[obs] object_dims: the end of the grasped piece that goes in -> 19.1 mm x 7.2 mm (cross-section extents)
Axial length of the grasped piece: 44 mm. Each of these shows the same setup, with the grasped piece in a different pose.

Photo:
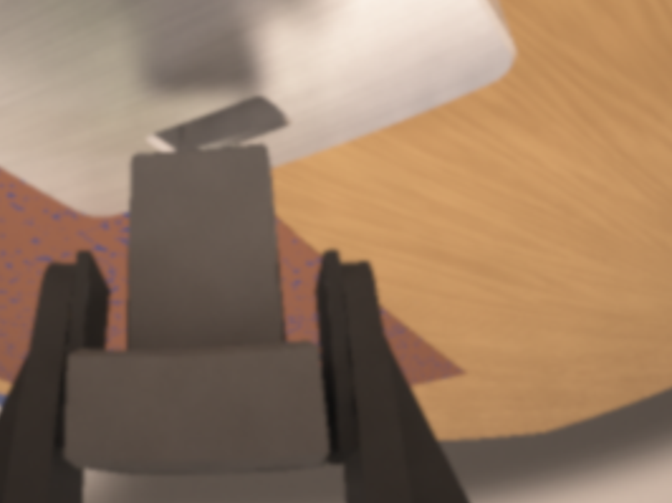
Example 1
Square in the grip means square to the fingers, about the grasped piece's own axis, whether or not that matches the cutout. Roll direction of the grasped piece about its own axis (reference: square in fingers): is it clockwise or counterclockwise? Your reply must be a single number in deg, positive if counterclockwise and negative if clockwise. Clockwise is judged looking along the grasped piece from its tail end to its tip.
5.7
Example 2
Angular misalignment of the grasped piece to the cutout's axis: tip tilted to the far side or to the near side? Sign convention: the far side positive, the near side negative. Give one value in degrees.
-3.0
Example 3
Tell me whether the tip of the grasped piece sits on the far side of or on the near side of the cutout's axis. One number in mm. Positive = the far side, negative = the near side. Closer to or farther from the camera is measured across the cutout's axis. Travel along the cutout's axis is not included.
-3
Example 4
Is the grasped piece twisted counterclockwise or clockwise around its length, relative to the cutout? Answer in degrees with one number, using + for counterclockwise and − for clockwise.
-27.1
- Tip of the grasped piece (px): (201, 157)
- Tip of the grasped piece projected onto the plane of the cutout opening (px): (202, 120)

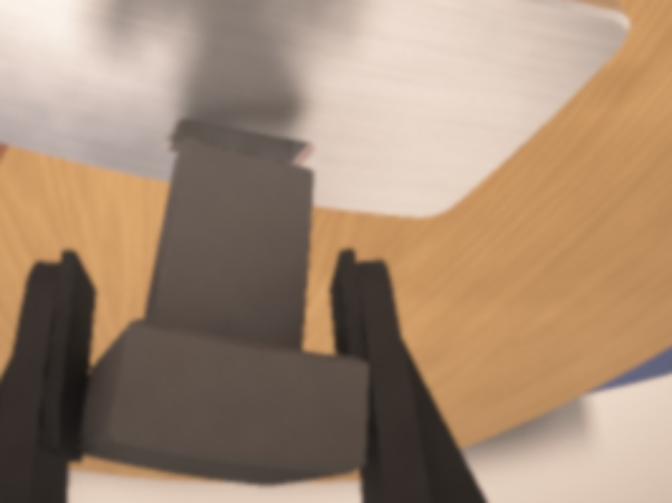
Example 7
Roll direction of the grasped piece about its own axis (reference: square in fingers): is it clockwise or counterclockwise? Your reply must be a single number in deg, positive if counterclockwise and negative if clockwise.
-19.3
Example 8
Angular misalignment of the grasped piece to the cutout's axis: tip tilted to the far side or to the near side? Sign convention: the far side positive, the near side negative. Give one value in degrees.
0.6
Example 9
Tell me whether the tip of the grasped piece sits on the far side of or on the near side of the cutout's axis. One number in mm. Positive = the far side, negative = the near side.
-2
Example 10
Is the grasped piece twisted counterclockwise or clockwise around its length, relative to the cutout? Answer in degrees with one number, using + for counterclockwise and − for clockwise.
0.6
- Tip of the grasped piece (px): (244, 162)
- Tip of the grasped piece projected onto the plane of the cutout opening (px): (245, 140)

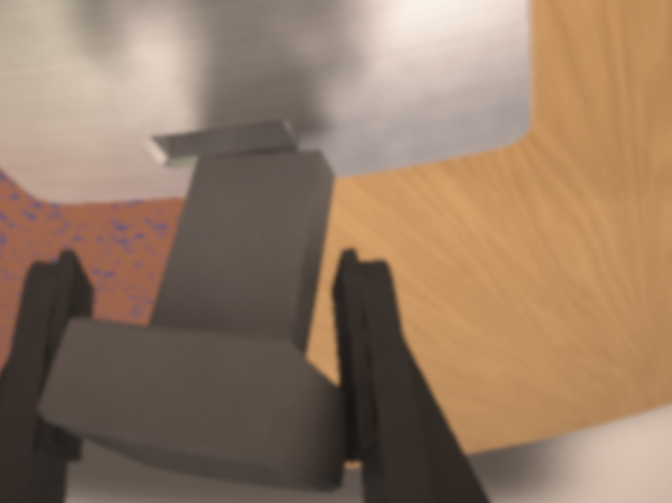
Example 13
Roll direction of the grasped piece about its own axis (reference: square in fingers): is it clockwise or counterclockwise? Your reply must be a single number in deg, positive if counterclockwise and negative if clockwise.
21.5
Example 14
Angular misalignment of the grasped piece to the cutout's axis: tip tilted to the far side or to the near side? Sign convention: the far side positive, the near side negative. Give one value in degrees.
2.3
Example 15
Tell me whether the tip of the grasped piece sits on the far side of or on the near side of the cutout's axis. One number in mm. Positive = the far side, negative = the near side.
2
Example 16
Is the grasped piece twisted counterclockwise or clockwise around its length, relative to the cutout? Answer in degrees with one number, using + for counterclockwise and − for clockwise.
4.5
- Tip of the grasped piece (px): (266, 163)
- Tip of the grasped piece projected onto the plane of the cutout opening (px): (266, 154)

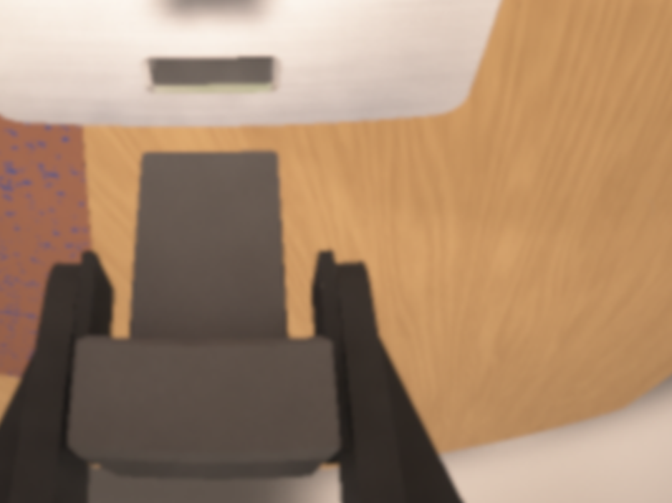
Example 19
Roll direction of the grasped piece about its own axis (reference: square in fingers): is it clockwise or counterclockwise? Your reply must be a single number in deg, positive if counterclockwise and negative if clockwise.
0.0
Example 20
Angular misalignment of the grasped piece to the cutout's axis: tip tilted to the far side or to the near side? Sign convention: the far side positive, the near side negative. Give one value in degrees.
0.0
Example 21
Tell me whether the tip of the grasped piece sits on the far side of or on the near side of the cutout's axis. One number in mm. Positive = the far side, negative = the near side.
0
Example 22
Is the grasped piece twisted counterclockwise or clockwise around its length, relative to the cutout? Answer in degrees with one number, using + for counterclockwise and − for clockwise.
0.0
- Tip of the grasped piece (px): (210, 161)
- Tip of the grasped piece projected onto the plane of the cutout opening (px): (211, 75)

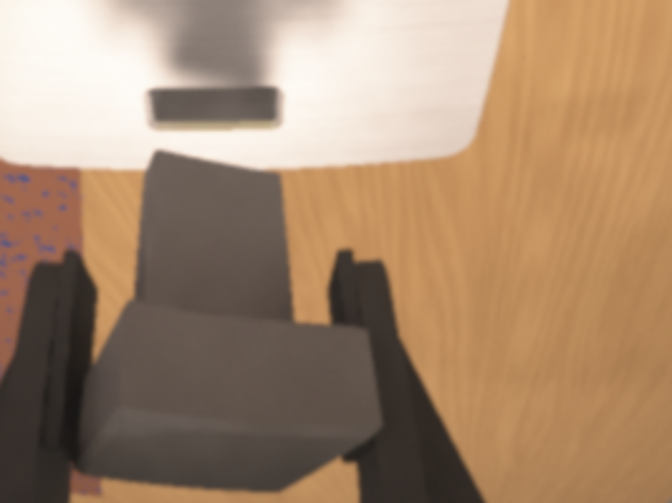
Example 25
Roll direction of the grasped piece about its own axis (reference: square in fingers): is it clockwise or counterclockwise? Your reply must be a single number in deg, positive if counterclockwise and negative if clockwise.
-20.3
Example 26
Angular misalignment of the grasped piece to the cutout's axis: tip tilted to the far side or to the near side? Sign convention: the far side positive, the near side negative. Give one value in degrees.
-0.3
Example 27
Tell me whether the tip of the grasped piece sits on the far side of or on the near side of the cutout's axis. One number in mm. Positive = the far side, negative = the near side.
3
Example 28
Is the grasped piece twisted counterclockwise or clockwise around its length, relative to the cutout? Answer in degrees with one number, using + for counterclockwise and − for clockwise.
-20.3
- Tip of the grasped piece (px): (212, 172)
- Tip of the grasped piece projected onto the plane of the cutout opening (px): (213, 121)

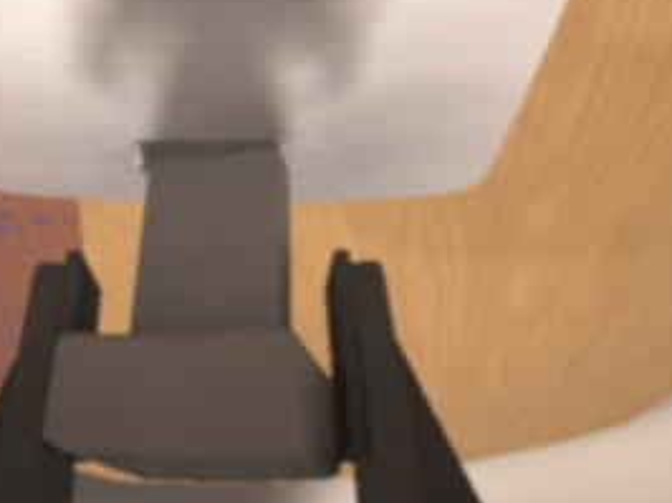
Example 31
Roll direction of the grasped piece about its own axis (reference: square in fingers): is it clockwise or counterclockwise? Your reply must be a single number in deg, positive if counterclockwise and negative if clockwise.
14.7
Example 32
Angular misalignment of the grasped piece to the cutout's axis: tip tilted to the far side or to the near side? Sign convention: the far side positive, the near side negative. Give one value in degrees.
2.2
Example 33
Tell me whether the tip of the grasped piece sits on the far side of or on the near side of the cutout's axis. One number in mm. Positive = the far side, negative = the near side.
1
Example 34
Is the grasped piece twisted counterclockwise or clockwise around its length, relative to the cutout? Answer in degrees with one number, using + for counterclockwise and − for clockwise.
14.8
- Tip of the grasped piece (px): (219, 163)
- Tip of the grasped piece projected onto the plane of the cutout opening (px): (219, 161)

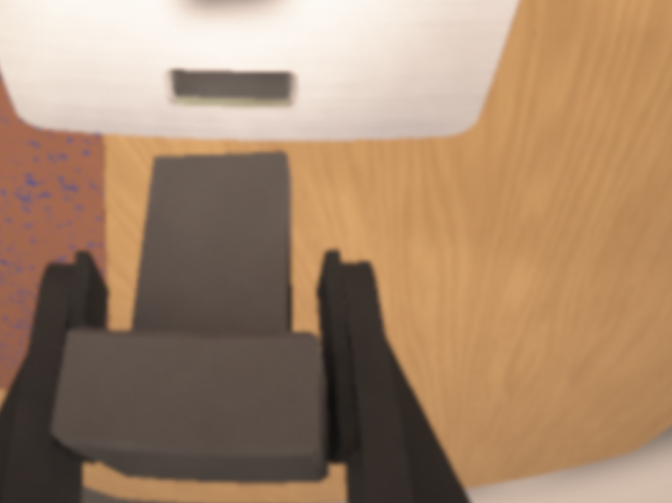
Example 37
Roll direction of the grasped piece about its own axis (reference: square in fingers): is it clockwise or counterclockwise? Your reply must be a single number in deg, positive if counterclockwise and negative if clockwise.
7.0
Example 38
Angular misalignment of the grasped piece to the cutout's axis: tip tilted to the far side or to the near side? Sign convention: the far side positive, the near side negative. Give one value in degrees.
0.0
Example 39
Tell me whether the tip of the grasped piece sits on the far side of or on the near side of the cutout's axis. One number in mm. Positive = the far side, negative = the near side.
-4
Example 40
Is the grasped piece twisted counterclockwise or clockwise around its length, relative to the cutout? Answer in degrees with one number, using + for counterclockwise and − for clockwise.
7.1
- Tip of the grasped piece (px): (223, 164)
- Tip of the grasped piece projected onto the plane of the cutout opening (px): (228, 75)

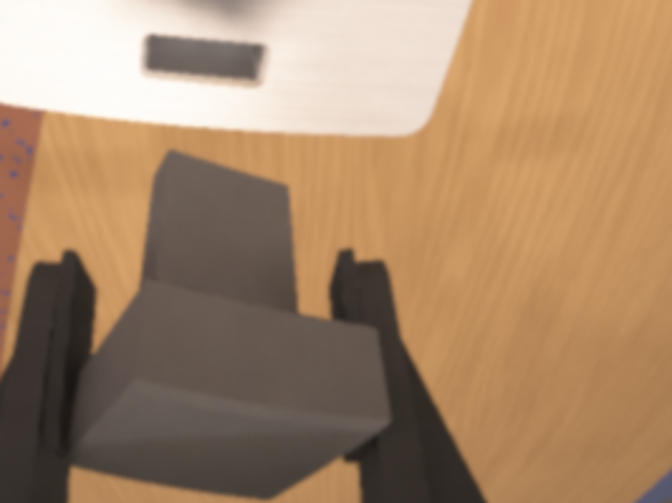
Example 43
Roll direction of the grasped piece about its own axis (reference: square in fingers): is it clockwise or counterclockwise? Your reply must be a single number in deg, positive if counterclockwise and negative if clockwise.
-25.4
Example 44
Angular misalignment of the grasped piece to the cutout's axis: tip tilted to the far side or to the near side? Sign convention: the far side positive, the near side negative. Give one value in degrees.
0.6
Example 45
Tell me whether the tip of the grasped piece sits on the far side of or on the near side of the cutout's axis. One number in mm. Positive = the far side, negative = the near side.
5
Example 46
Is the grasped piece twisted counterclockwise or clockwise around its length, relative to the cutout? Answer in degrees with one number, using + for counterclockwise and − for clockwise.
-16.0
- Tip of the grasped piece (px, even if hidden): (221, 179)
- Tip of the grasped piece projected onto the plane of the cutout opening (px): (216, 86)
